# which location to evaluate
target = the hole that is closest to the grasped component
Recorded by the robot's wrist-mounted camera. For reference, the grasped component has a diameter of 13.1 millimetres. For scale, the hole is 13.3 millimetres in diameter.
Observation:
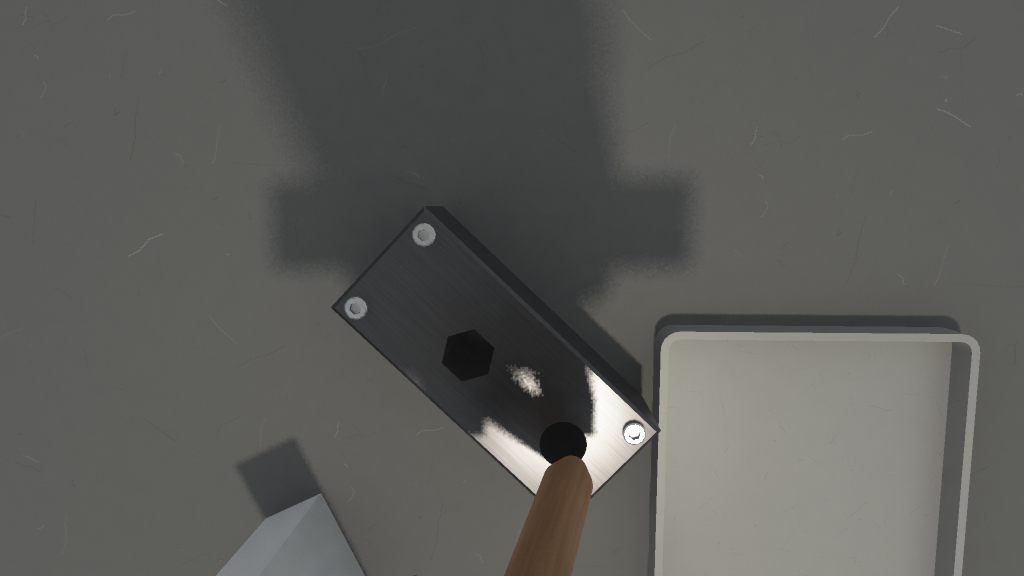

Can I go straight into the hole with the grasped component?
No. Tilt the grasped component's back end 12 degrees right and 5 degrees towards the camera, pivoting on its tip. Move the grasped component 1.7 mm left and 3.6 mm towards the camera. Then slide it straight in.
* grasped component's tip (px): (572, 469)
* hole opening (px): (563, 444)
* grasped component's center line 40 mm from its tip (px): (543, 558)
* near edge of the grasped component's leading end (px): (570, 455)
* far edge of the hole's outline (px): (565, 467)
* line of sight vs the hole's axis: 20 degrees
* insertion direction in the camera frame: [0.04, -0.12, 0.99]
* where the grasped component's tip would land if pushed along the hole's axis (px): (570, 456)
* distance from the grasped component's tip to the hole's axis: 4.0 mm
